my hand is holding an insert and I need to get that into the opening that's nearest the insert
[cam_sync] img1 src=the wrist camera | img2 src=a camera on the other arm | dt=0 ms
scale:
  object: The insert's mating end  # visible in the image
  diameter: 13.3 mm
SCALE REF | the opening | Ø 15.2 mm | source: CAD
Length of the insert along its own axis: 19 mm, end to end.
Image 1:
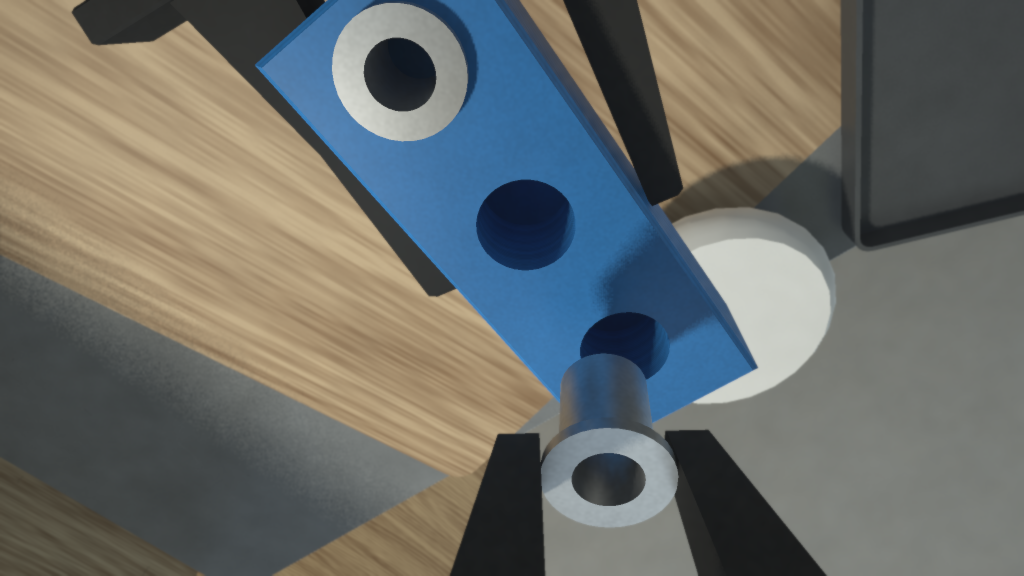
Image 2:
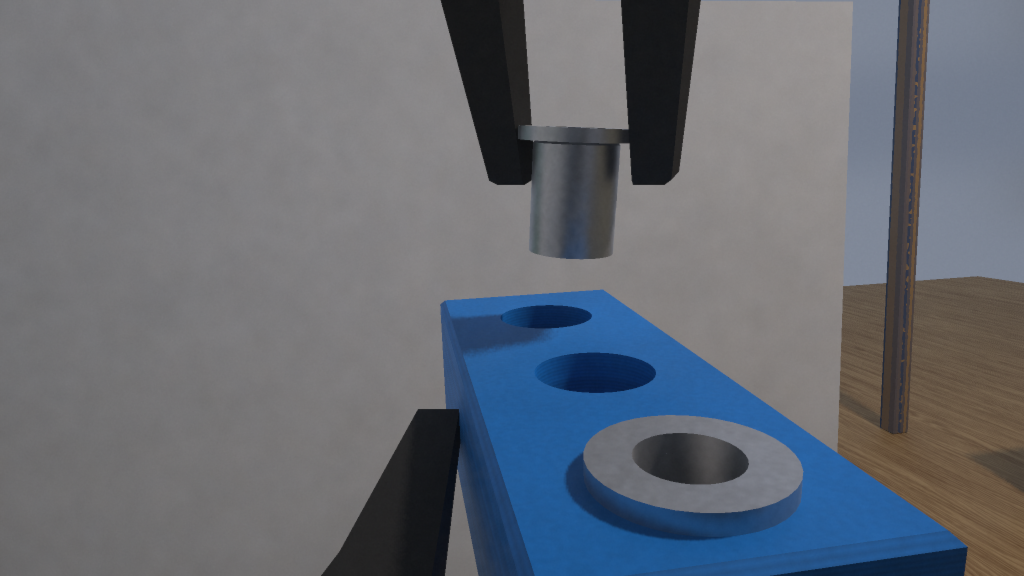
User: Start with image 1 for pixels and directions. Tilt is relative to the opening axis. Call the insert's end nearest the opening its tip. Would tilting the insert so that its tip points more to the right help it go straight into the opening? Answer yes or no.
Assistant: no

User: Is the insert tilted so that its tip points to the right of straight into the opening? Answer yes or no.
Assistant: yes

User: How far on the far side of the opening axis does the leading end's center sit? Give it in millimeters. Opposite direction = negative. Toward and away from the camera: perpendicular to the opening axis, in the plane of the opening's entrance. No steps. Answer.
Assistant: -1.8
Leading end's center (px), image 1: (603, 388)
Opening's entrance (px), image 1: (624, 350)
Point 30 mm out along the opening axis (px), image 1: (654, 482)
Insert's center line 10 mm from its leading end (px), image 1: (605, 432)
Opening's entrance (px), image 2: (546, 316)
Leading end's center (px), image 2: (570, 250)
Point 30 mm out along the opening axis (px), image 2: (542, 130)
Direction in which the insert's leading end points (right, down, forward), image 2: [-0.03, 0.97, 0.25]
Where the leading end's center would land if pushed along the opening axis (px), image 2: (571, 319)
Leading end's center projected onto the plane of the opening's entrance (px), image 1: (596, 346)

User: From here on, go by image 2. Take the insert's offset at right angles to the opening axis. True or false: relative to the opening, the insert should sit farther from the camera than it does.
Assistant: True

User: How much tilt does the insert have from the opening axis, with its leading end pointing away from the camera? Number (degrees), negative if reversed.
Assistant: 1
